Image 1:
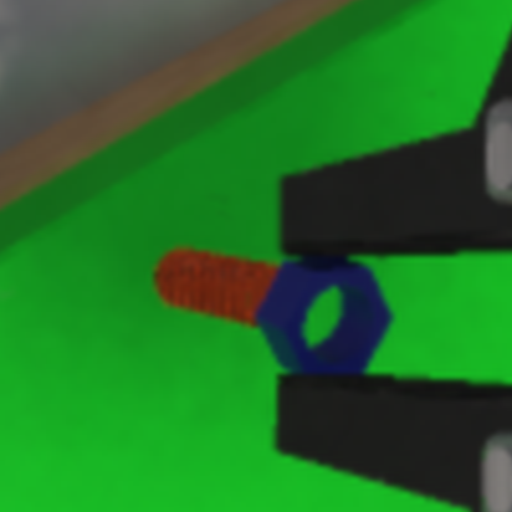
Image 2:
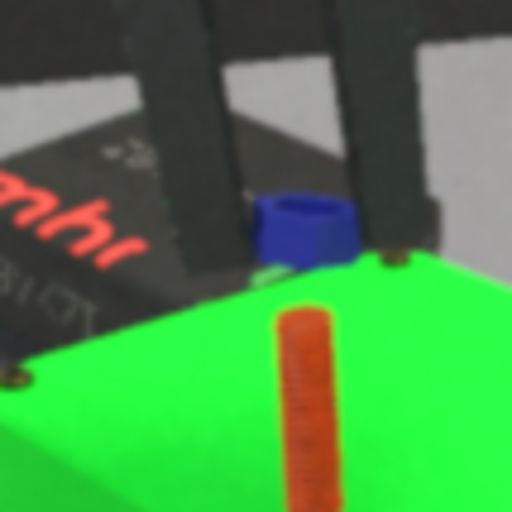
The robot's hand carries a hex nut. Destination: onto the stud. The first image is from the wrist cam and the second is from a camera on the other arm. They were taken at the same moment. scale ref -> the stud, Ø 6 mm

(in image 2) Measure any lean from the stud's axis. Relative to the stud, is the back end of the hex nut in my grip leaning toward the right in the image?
Yes

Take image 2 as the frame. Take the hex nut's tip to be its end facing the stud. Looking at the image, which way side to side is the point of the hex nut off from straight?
Left

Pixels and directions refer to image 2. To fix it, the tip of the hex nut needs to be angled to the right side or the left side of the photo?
It needs to be angled to the right side.

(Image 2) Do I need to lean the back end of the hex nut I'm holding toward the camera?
Yes.
